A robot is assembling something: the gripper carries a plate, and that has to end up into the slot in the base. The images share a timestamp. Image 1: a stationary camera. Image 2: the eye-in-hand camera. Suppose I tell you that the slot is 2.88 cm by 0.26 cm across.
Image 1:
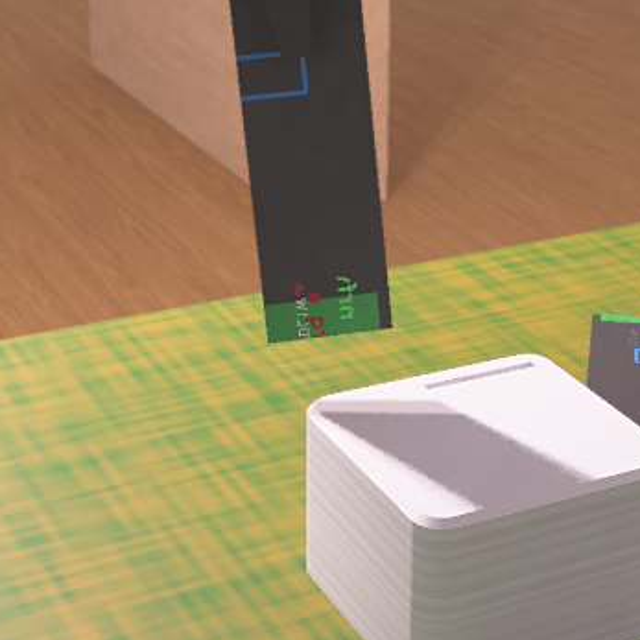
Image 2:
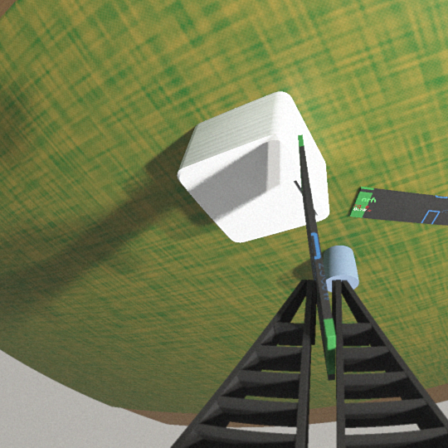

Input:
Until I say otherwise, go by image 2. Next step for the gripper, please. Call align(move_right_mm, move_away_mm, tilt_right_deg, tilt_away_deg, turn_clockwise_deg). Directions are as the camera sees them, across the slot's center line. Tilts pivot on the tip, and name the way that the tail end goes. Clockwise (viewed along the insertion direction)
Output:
align(1.6, 34.8, -4, 6, -21)
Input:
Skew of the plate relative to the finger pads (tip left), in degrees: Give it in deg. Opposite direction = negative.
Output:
8
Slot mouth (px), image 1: (480, 375)
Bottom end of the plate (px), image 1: (330, 334)
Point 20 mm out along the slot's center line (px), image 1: (483, 295)
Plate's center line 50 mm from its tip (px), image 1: (308, 120)
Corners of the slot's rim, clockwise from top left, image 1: (422, 385), (531, 361), (536, 366), (428, 389)
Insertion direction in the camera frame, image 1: [-0.04, 0.95, 0.30]
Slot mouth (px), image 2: (305, 199)
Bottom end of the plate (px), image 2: (301, 162)
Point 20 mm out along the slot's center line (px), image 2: (306, 229)
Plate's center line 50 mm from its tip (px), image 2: (314, 249)
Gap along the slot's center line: 11.6 mm
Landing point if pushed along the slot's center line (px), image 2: (301, 146)
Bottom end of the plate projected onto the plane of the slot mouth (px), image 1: (330, 381)
